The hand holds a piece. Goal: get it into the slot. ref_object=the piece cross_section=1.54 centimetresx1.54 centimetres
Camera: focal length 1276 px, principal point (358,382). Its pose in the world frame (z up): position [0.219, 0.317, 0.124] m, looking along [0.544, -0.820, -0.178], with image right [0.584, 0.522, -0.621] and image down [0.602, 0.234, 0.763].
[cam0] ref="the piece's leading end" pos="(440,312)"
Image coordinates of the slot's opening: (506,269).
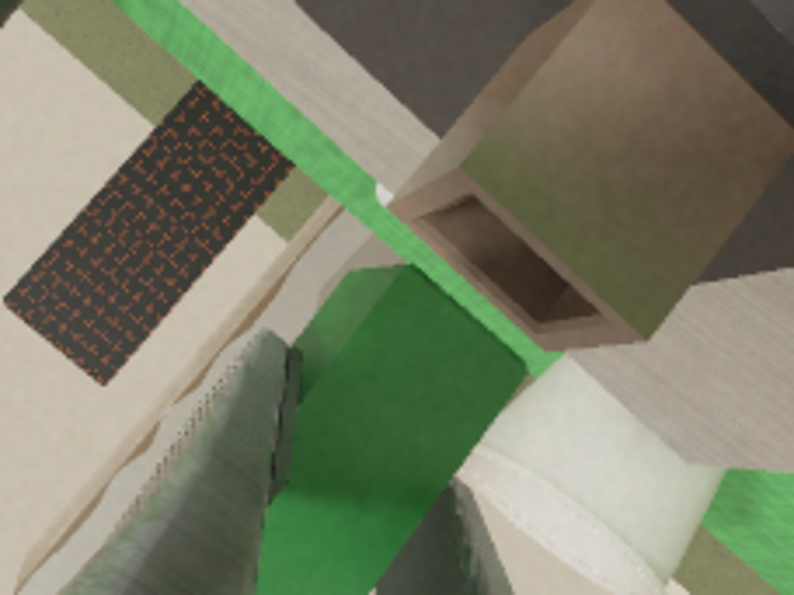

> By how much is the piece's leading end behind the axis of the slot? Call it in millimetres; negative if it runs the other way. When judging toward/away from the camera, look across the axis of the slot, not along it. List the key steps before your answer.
Leading end at (440,312), slot at (506,269)
Gap along the axis ≈ 11.7 mm
Pushed straight in, it lands at (514,221)
Its miss has a component of 42.3 px toward the viewer
Scale that way ≈ 3.29 px/mm
Offset = 42.3 / 3.29 = 12.9 mm
Final answer: -12.9
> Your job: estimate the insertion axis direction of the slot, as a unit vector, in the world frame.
[0.00, 0.00, -1.00]
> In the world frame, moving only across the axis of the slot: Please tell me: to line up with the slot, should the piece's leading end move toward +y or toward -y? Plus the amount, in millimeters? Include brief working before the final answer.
Move to the right ≈ 2.5 mm, along [0.82, 0.57, 0.00]
Move away from the viewer ≈ 12.9 mm, along [0.57, -0.82, 0.00]
y: 2.5 × 0.57 + 12.9 × -0.82 = -9.2 mm
Final answer: -y, 9.2 mm
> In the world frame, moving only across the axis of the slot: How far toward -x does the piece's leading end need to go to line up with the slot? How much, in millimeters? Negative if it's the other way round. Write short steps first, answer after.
Move to the right ≈ 2.5 mm, along [0.82, 0.57, 0.00]
Move away from the viewer ≈ 12.9 mm, along [0.57, -0.82, 0.00]
x: 2.5 × 0.82 + 12.9 × 0.57 = 9.4 mm
Final answer: -9.4
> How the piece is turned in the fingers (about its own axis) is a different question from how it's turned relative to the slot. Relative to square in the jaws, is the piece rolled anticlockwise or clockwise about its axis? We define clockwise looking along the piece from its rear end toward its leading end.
Clockwise
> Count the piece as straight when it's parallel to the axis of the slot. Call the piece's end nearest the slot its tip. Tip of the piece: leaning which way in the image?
Left
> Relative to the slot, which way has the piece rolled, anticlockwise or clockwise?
Clockwise
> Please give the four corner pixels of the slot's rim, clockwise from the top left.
(419,224), (474,199), (603,319), (534,329)
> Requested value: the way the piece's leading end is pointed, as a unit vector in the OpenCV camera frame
[0.59, -0.79, 0.16]
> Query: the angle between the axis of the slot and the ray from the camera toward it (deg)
72°
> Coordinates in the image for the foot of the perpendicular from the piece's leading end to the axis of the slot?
(439,353)
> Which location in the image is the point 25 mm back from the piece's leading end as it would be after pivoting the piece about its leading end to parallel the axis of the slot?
(273,518)
